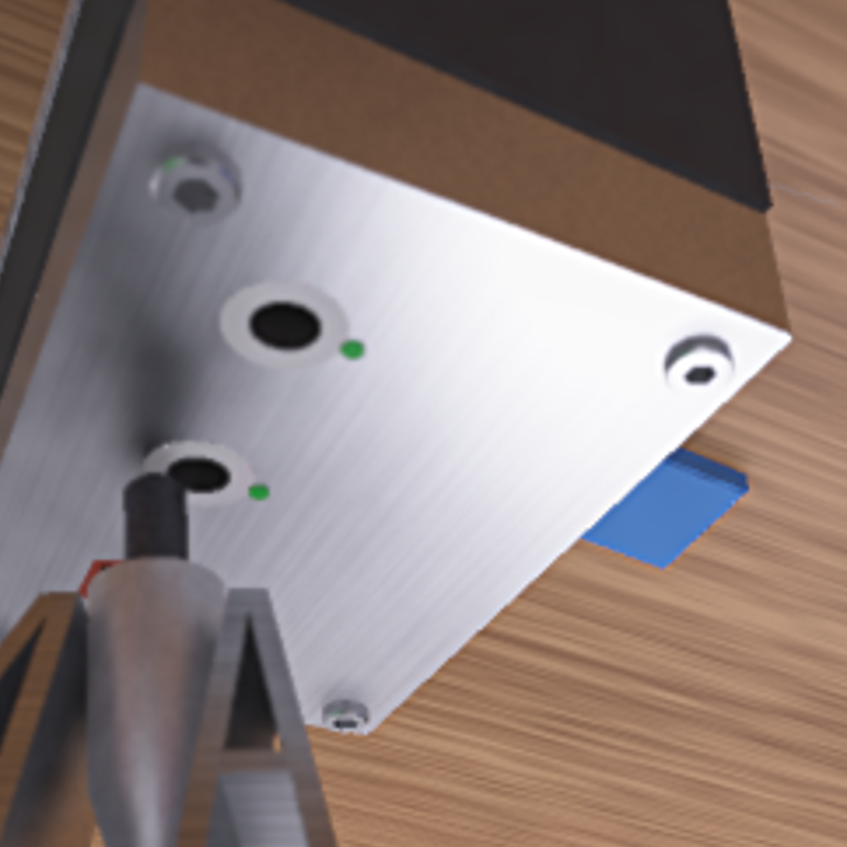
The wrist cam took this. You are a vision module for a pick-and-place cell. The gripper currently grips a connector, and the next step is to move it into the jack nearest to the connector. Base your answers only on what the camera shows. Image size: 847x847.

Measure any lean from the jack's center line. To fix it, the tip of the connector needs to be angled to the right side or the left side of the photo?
It needs to be angled to the right side.
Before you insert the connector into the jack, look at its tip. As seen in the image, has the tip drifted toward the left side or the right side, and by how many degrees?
The left side, 5.0 degrees
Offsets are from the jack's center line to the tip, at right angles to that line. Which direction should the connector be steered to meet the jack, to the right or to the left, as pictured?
It should be steered to the right.
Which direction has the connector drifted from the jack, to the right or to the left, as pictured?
It has drifted to the left.
